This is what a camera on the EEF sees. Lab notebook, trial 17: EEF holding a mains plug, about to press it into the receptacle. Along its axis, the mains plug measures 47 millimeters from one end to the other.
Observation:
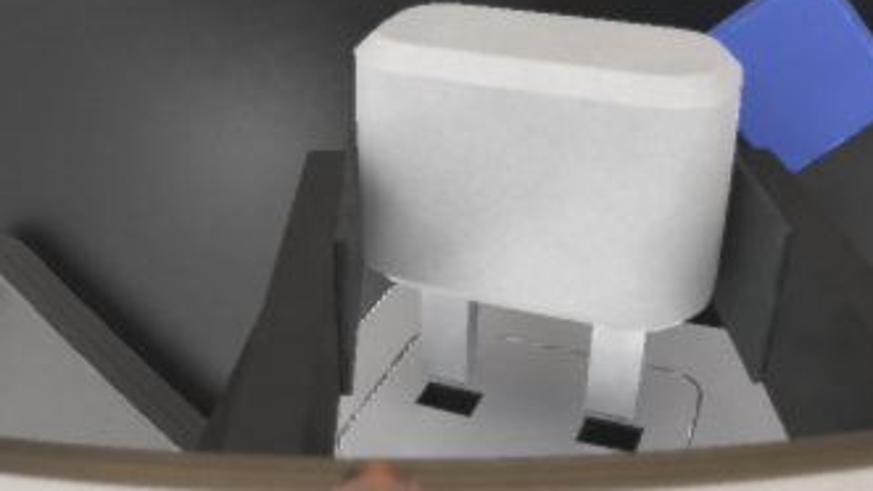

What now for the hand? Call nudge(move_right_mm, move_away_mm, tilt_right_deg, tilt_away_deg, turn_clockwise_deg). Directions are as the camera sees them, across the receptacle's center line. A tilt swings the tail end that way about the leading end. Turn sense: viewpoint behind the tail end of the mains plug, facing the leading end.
nudge(0.3, 0.0, 0, 0, 0)
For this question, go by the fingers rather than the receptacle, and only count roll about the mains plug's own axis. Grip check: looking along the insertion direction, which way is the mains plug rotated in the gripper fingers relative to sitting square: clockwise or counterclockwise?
Clockwise
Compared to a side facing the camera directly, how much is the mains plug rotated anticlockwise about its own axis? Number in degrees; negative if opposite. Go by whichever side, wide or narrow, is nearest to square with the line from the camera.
-14
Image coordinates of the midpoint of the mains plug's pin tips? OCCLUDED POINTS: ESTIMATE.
(528, 391)
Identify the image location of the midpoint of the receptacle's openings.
(528, 417)
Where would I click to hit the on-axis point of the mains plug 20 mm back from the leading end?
(537, 256)
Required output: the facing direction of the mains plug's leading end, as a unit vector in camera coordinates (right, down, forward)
[0.00, 0.95, 0.31]
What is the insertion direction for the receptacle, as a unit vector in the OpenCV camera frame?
[0.00, 0.95, 0.31]
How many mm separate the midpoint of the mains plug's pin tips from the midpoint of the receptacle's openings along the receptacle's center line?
4.3 mm
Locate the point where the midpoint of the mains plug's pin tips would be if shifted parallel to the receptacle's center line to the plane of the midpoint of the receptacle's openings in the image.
(526, 417)
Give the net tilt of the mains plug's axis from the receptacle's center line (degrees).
0
